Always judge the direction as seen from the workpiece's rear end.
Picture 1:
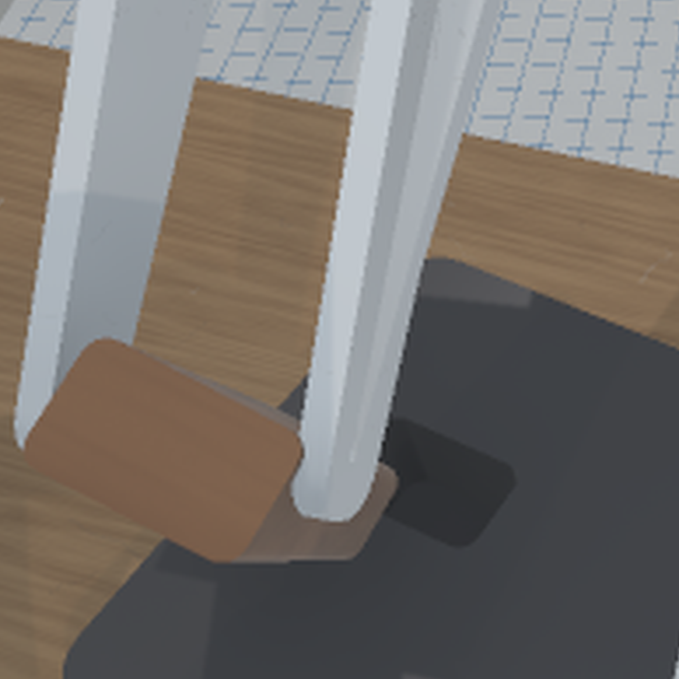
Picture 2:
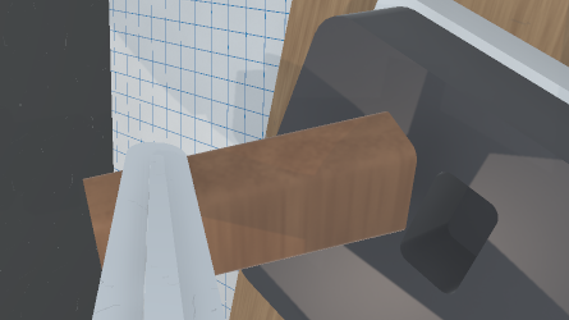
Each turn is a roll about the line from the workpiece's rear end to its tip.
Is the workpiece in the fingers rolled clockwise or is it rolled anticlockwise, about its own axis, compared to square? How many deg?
15° clockwise

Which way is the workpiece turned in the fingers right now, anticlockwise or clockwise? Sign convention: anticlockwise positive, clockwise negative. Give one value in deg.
-15
